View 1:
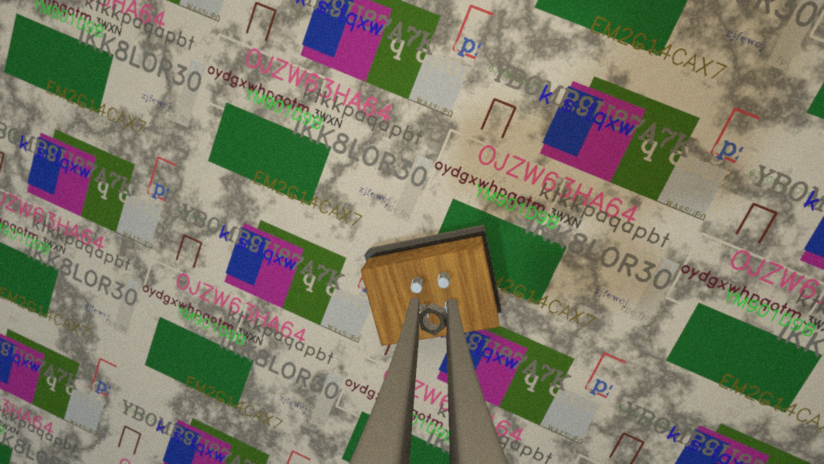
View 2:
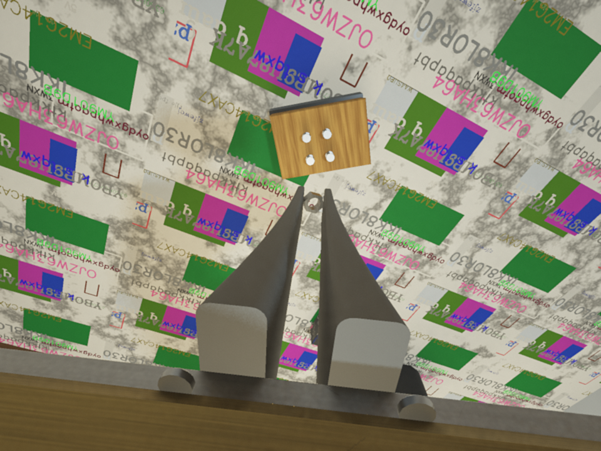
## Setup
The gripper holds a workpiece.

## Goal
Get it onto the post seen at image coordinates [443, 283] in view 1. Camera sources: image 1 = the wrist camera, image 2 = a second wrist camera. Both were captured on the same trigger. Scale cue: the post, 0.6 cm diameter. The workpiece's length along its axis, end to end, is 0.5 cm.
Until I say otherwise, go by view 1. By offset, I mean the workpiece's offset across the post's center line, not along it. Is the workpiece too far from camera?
No
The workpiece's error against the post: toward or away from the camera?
Toward
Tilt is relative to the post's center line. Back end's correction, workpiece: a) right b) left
a
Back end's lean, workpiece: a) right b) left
b
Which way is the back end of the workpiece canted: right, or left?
It's canted left.
